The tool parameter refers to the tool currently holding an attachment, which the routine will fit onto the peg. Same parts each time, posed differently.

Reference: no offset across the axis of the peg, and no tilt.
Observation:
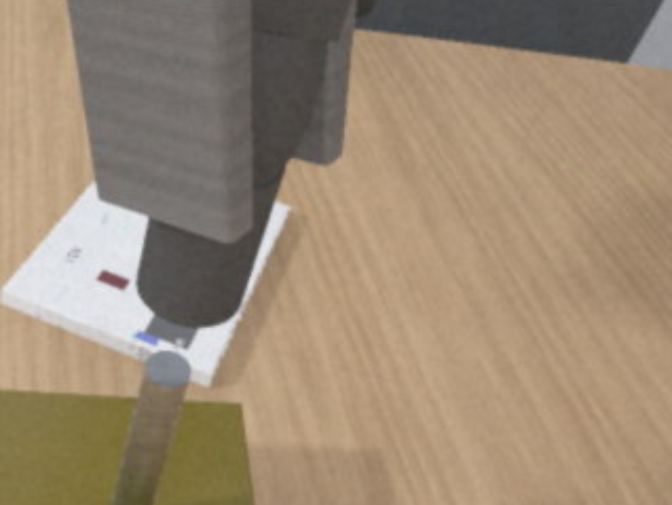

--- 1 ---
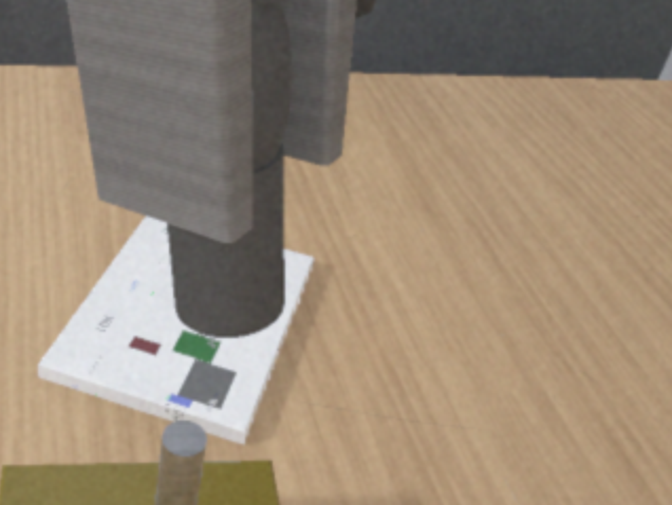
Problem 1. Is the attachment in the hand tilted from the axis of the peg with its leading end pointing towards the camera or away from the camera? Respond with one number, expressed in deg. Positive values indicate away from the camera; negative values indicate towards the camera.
-4.0

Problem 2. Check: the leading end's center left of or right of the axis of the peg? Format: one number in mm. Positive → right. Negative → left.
3.7

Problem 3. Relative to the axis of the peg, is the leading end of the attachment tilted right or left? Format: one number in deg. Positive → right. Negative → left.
9.5

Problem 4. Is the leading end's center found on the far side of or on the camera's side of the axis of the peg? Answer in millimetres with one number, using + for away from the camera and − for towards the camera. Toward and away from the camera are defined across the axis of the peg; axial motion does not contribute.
-0.7

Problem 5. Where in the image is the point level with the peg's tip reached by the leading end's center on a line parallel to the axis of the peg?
(207, 444)

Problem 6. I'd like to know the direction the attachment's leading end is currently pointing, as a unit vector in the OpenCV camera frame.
[0.03, 0.85, 0.53]

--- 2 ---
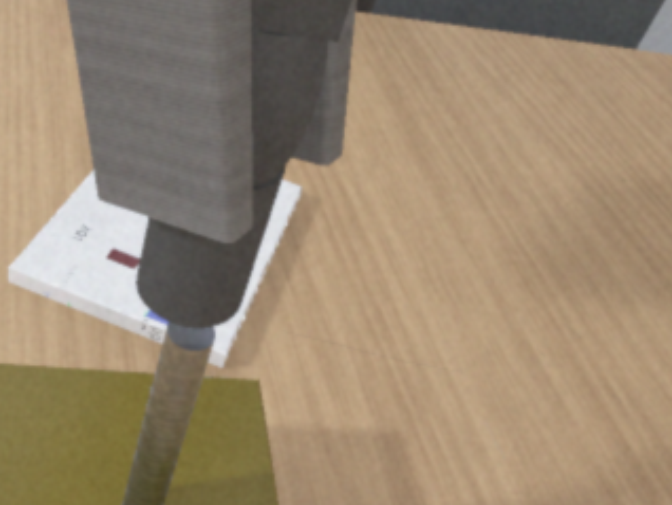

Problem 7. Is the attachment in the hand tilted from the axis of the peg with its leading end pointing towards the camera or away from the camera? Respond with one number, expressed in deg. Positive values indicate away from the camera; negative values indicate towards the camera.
0.0

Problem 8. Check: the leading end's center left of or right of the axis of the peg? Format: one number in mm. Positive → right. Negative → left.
-1.8

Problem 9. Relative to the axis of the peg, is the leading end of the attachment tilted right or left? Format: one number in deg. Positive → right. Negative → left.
0.0

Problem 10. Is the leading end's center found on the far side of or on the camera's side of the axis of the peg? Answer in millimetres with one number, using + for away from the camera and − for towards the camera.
0.8

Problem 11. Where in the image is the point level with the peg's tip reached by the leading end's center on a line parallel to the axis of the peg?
(180, 324)

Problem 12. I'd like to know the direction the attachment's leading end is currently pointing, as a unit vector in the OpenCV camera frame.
[-0.23, 0.75, 0.62]

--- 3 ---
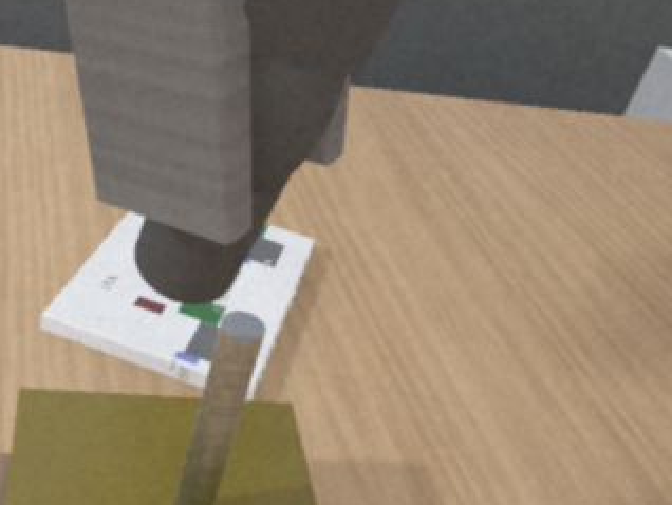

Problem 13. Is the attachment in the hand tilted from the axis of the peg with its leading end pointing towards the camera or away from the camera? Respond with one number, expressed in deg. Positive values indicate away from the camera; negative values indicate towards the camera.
16.5

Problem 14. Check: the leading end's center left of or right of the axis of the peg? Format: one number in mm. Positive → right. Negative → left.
-10.5

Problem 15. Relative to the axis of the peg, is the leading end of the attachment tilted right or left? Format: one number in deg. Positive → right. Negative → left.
-8.1

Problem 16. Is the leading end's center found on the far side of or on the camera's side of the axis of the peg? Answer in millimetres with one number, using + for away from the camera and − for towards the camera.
-4.5

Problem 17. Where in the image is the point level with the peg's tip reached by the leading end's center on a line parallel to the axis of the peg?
(171, 327)

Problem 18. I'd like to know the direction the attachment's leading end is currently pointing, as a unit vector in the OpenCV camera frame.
[-0.31, 0.60, 0.74]

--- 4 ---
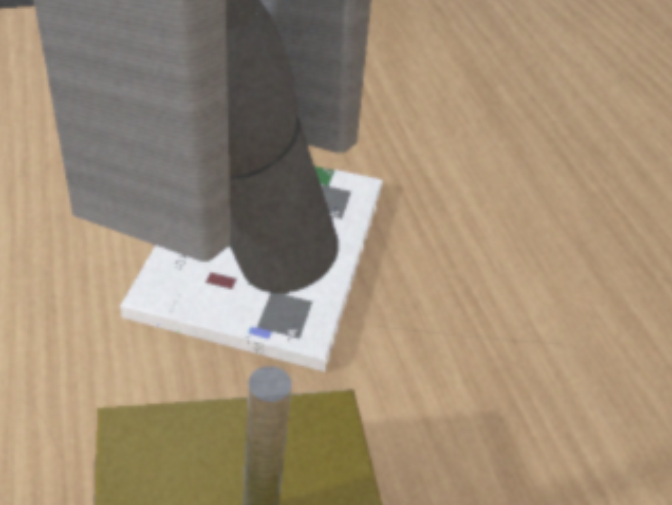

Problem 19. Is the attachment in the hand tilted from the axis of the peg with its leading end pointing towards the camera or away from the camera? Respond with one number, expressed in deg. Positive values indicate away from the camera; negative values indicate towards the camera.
6.6

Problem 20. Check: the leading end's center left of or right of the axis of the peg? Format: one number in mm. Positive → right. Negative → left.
1.4

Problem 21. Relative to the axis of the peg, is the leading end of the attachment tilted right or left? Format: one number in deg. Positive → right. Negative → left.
17.7

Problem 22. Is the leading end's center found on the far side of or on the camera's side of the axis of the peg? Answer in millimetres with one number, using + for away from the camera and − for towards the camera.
4.0

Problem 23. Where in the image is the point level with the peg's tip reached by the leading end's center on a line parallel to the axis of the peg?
(279, 364)

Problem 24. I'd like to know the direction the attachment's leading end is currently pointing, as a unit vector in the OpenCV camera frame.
[0.29, 0.65, 0.70]

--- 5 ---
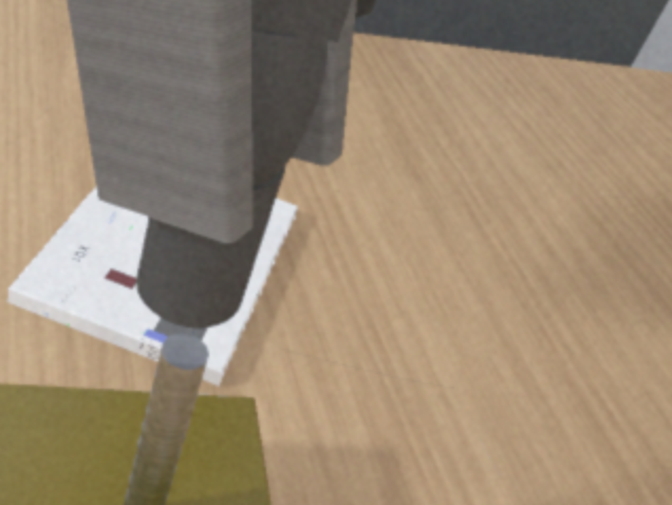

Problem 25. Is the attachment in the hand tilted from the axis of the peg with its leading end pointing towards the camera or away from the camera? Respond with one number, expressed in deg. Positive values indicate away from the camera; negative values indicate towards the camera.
1.1

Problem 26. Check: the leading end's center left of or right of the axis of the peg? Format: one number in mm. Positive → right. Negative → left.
-1.6

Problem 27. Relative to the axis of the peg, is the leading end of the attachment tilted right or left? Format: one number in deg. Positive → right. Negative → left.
-0.5

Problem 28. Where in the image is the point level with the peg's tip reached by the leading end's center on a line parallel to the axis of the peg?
(174, 348)

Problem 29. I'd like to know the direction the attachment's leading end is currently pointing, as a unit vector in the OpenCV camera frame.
[-0.23, 0.75, 0.62]

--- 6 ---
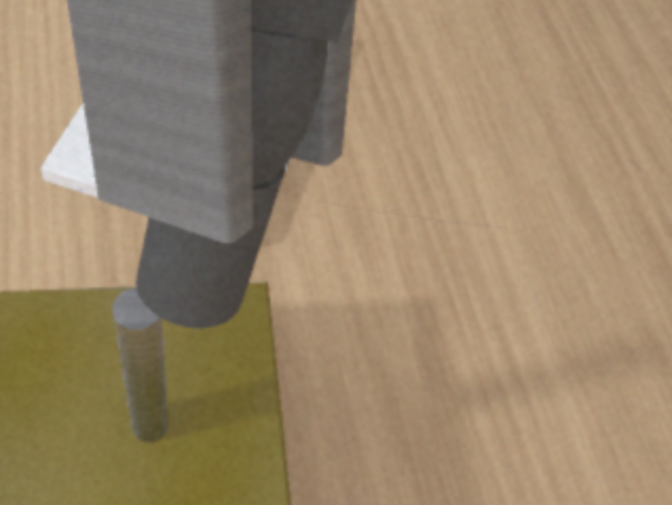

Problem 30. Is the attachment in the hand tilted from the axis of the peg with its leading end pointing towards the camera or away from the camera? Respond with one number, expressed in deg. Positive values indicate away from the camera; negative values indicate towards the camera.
-14.7

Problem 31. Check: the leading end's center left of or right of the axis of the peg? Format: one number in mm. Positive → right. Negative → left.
7.5

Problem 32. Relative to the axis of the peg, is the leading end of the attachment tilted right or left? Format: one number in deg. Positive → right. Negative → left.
-12.0

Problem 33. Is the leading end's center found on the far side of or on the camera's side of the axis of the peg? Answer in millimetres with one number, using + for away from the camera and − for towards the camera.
-2.6

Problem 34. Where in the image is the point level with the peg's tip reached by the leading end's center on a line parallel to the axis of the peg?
(189, 320)

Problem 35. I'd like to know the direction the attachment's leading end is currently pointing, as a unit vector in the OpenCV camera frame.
[-0.23, 0.75, 0.62]

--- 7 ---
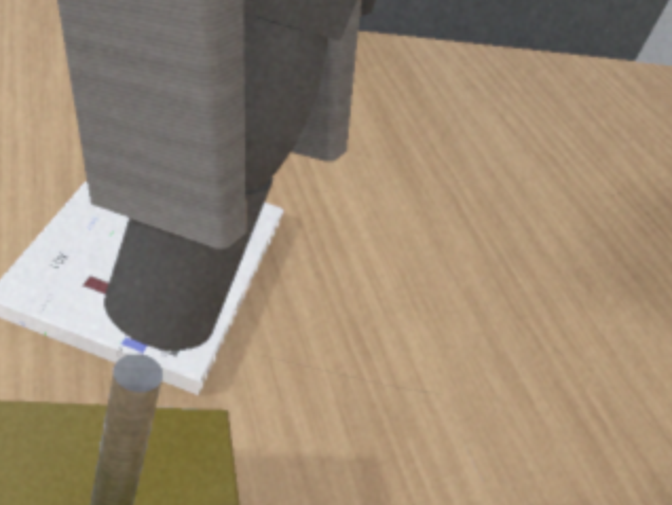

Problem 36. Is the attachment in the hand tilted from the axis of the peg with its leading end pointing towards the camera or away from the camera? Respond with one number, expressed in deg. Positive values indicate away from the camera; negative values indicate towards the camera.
-9.4

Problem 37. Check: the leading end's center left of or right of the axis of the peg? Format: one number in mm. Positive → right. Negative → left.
1.2

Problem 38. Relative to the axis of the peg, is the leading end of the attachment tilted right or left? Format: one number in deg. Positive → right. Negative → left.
-6.3

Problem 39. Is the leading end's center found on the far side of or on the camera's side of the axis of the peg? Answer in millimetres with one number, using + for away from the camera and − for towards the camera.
-1.4

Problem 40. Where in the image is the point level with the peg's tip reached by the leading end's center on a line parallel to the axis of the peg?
(145, 381)

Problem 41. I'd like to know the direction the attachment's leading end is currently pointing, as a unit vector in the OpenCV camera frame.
[-0.32, 0.83, 0.46]
